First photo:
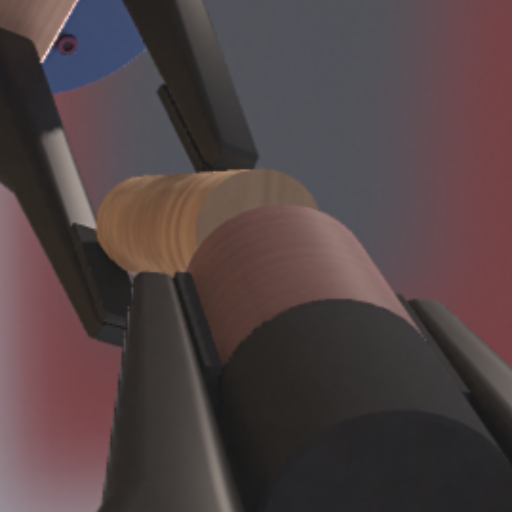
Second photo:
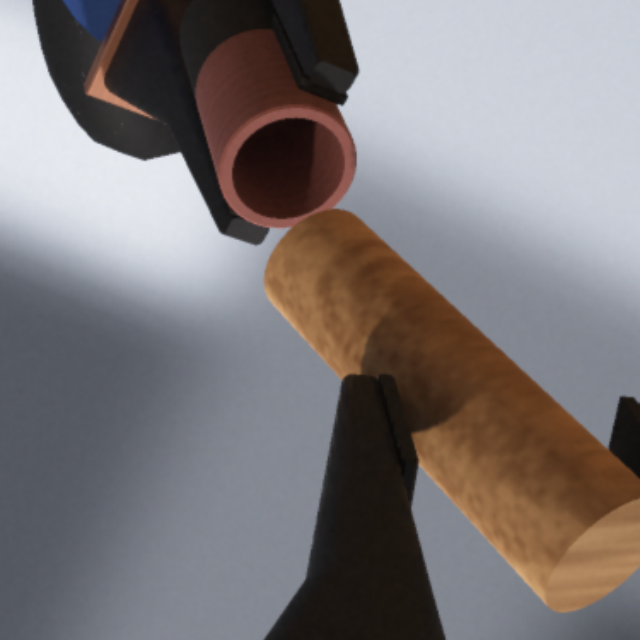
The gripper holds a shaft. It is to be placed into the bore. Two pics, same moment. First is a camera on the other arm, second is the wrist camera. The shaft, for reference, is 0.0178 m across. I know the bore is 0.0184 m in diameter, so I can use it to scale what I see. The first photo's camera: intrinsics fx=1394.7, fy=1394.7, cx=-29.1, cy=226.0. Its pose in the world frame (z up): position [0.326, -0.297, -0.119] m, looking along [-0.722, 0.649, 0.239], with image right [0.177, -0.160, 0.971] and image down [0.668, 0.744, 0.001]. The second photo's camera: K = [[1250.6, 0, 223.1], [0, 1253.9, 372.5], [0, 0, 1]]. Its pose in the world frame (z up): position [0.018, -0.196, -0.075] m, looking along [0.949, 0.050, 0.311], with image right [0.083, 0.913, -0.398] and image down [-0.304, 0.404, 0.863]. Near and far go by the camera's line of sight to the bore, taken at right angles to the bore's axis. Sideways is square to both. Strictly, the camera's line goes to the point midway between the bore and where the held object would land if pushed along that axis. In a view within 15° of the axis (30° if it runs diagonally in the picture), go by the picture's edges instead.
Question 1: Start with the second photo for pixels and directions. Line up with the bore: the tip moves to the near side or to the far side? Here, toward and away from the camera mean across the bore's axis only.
Near side
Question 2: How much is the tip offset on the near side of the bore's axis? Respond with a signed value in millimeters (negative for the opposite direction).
-2.2
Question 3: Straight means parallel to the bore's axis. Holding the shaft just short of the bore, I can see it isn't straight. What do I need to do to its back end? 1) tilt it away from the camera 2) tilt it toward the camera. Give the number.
2
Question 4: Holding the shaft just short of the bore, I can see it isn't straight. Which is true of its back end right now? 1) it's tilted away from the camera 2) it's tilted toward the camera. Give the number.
1
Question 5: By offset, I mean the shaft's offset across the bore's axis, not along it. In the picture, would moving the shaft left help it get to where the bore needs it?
No
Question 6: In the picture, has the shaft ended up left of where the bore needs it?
Yes
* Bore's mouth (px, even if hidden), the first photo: (276, 292)
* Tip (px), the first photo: (260, 235)
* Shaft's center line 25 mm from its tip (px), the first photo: (206, 230)
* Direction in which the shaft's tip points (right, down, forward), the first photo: [0.12, 0.02, -0.99]
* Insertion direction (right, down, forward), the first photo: [-0.02, 0.34, -0.94]
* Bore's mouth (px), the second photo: (288, 169)
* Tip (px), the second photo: (315, 261)
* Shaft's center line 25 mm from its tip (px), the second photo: (414, 361)
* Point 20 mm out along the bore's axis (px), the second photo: (314, 238)
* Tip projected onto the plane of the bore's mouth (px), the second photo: (286, 182)
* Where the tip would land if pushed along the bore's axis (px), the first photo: (293, 301)
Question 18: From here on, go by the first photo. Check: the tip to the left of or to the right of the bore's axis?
Right
